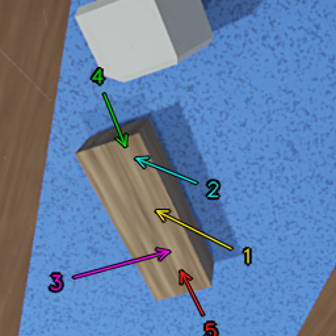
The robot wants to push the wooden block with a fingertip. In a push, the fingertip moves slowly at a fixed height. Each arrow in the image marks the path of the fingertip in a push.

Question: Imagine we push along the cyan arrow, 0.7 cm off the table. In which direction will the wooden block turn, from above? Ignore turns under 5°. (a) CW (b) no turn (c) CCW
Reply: c
